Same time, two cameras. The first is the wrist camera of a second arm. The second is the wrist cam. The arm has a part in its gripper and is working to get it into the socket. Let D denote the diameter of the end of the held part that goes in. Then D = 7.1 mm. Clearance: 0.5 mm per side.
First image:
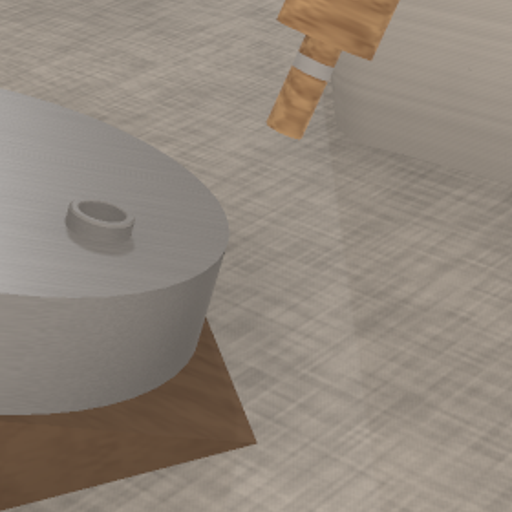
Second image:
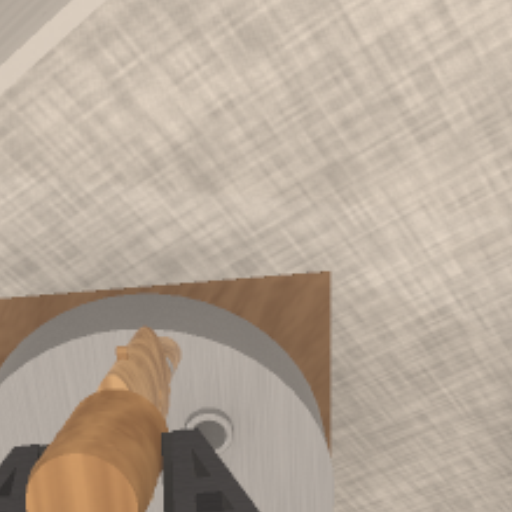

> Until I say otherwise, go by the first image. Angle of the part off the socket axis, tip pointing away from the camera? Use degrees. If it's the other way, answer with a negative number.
-8
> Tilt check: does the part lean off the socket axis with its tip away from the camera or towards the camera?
towards
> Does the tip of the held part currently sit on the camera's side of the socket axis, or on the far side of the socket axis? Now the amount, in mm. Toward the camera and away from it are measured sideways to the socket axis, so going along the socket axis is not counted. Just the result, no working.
15.1 mm to the far side
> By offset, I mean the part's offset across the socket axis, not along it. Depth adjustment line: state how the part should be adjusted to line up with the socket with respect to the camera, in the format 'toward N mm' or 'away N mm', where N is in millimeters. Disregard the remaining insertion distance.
toward 15.1 mm
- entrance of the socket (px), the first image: (102,210)
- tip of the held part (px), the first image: (283,131)
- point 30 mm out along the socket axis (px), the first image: (145,48)
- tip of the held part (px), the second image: (163,353)
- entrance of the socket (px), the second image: (208,436)
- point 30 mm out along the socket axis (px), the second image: (209,510)
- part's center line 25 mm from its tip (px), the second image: (142,392)
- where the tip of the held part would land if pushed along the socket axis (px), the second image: (166,318)
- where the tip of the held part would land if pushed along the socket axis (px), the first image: (256,220)
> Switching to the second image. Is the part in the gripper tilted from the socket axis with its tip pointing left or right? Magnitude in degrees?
6° right
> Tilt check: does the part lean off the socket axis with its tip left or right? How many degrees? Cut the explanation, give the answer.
6° right
